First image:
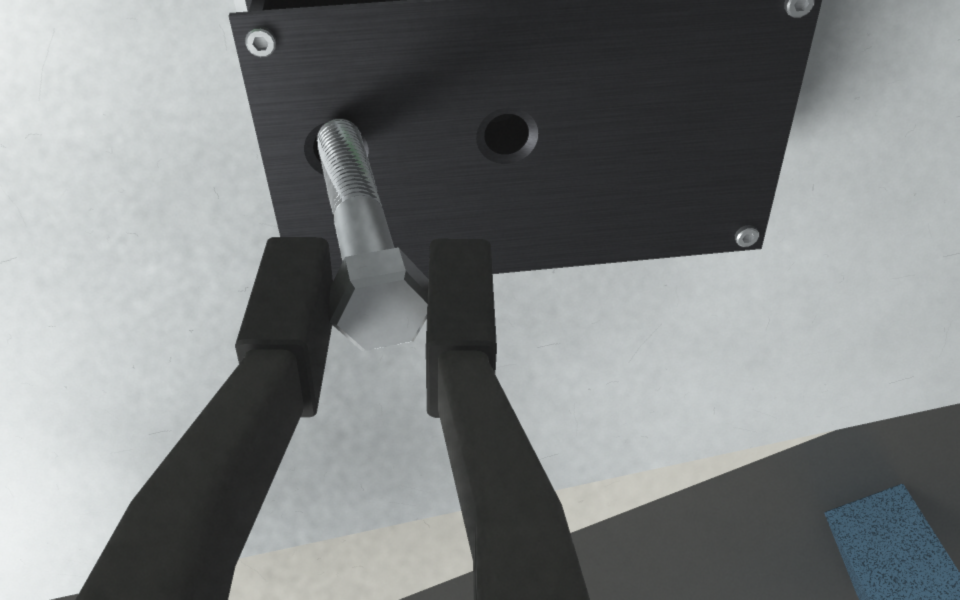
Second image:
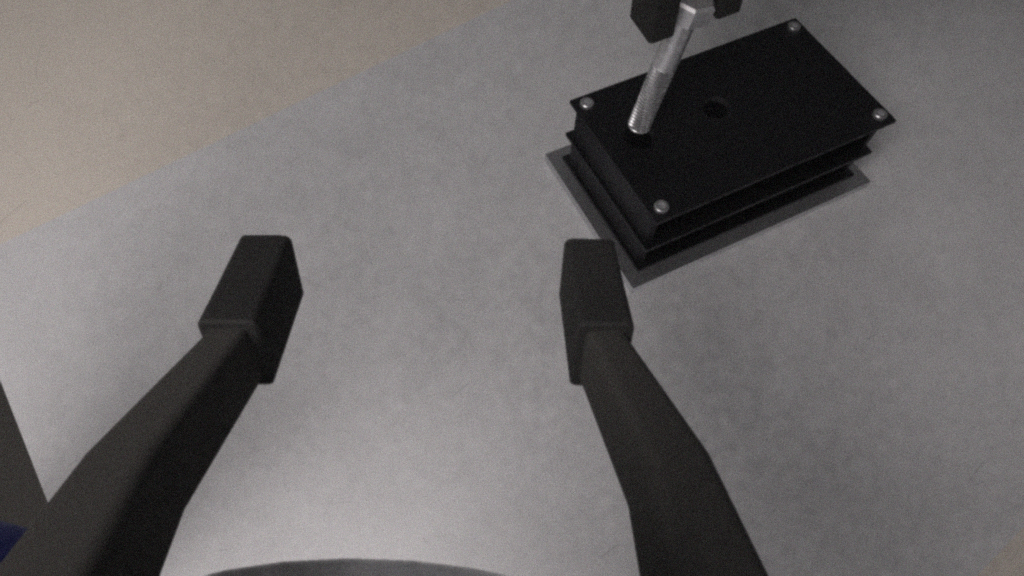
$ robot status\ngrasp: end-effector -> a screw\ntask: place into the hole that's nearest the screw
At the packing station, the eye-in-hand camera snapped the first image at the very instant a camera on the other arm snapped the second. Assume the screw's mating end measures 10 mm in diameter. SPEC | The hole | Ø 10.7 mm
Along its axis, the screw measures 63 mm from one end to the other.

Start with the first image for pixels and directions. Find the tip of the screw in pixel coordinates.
x=338, y=138

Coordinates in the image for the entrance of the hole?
x=336, y=150

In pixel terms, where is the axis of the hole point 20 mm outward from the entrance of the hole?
x=333, y=197

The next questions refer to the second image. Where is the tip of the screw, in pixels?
x=638, y=126

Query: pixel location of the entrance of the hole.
x=640, y=138

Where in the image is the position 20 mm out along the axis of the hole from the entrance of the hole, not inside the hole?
x=649, y=105

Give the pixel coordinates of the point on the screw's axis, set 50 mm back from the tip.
x=680, y=28

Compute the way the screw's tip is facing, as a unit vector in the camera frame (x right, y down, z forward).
[-0.14, 0.52, 0.84]

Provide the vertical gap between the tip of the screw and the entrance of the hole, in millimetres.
2.6 mm

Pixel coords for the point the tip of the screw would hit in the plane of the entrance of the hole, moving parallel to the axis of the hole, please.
x=637, y=130

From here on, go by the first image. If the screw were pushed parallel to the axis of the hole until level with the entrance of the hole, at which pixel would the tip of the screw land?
x=339, y=132

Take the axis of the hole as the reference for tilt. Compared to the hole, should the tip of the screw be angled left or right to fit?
Right.

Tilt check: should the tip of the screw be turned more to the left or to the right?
right

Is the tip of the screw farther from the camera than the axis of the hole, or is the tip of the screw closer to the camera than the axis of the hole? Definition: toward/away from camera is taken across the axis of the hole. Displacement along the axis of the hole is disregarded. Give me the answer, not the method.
Closer

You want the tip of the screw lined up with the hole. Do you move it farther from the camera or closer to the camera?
Farther

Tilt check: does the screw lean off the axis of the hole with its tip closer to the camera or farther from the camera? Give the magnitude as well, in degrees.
Farther, 2°

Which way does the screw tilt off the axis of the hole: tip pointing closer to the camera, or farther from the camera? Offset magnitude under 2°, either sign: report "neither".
neither

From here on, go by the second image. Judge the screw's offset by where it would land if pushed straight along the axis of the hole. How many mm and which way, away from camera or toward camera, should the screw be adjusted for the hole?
4.1 mm toward the camera.

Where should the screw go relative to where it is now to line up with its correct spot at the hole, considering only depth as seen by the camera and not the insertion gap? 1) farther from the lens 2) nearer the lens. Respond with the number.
2
